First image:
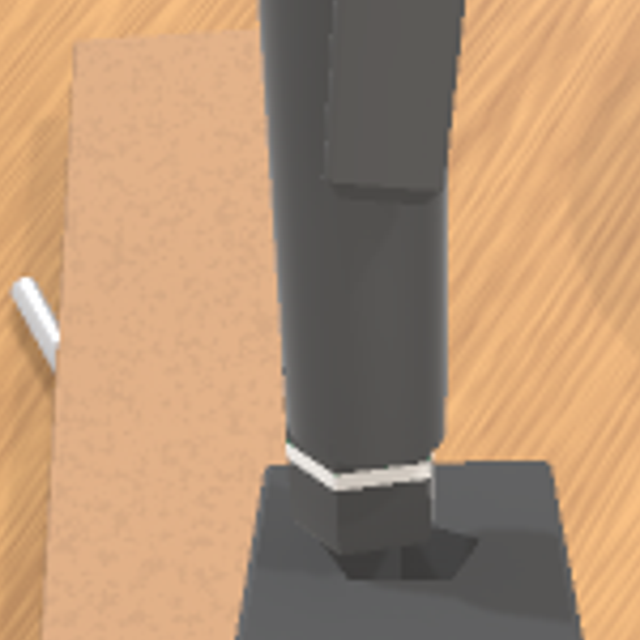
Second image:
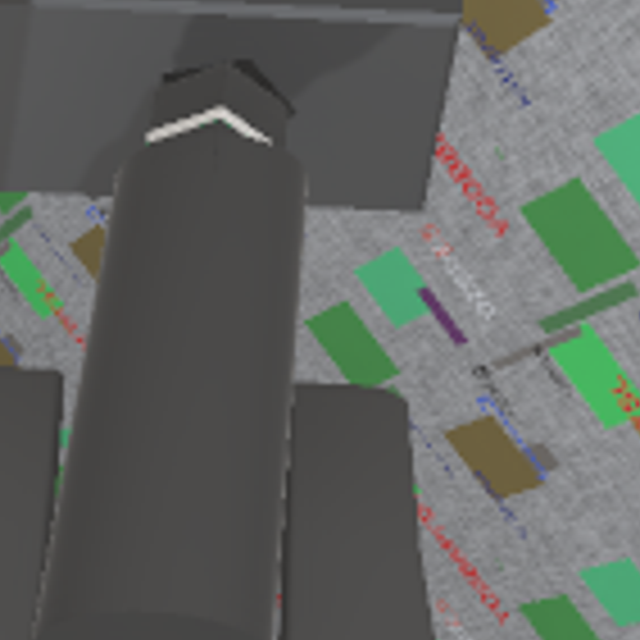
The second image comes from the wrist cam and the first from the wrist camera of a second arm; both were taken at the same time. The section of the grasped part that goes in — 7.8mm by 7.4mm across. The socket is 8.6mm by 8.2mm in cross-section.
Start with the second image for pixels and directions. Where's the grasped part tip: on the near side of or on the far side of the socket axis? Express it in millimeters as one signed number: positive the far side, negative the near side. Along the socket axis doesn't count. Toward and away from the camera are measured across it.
-2
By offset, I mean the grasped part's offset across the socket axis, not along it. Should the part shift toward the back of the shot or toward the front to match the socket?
Toward the back
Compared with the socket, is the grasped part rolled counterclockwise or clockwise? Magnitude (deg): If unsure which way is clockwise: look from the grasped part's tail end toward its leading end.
15° counterclockwise
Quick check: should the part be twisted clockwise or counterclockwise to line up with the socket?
clockwise
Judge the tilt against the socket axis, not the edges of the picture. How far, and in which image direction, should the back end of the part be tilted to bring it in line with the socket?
4° to the right
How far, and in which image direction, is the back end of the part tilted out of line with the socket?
4° to the left
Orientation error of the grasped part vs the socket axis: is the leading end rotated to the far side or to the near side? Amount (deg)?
1° to the far side
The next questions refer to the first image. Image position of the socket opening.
(400,550)
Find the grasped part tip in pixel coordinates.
(369,522)
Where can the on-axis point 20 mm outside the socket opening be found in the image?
(397,162)
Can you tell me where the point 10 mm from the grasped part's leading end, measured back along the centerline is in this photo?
(363,339)
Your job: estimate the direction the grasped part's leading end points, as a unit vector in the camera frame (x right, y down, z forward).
[0.04, 0.83, 0.56]
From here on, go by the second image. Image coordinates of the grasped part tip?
(220,110)
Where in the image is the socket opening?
(221,109)
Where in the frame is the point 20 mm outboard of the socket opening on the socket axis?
(210,383)
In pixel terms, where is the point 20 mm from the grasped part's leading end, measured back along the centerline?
(184,385)
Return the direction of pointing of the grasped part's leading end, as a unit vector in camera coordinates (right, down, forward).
[0.12, -0.81, 0.58]
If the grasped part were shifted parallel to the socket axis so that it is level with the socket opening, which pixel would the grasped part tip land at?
(221,89)
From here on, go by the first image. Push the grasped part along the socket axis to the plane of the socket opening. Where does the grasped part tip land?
(369,552)
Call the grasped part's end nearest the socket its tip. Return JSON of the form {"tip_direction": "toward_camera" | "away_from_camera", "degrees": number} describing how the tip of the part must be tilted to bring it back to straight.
{"tip_direction": "toward_camera", "degrees": 4}
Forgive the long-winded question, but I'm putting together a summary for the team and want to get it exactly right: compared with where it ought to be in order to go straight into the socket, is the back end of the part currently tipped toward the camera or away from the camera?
Toward
